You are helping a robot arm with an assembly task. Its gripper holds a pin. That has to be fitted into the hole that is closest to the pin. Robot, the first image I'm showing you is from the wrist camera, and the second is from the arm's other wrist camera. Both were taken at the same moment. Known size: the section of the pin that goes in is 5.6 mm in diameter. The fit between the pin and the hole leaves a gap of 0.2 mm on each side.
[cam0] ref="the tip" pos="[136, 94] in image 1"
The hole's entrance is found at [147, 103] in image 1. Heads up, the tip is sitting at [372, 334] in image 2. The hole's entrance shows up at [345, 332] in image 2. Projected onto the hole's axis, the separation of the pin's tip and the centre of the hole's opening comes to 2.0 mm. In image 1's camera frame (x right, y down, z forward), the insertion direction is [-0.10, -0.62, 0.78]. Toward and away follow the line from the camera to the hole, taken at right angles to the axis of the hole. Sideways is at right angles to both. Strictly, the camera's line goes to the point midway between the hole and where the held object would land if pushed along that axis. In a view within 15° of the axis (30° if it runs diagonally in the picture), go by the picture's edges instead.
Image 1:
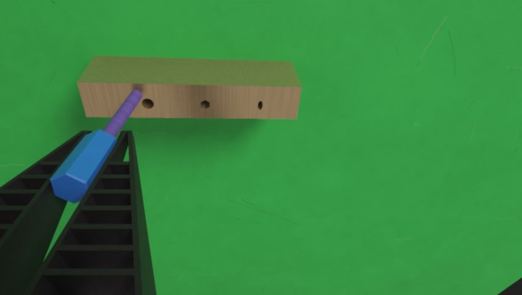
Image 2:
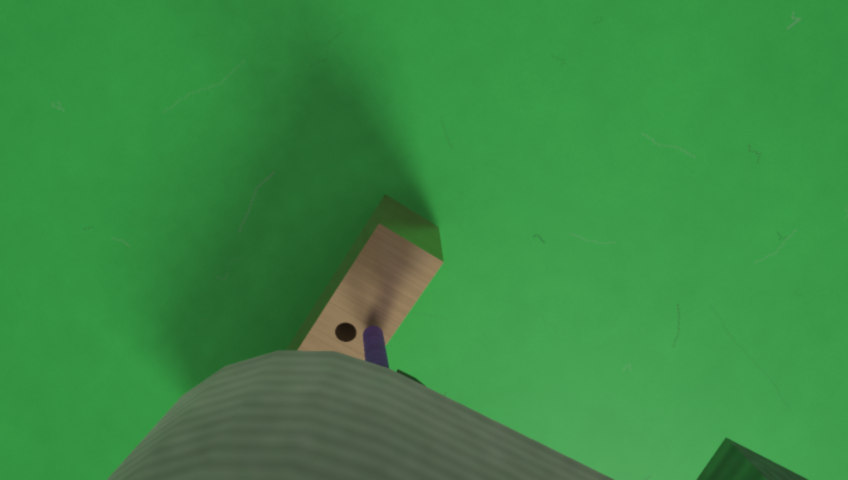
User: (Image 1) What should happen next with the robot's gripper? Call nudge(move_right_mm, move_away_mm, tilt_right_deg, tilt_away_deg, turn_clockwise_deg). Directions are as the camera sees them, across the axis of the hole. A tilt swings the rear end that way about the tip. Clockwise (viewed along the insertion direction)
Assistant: nudge(6.4, 4.3, 8, 2, 0)
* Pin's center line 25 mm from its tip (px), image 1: [119, 118]
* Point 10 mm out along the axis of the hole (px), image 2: [341, 350]
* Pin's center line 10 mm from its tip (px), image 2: [375, 351]
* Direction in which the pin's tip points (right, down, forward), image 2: [-0.14, -0.27, 0.95]
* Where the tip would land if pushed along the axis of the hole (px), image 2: [373, 331]
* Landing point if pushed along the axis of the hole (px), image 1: [137, 92]
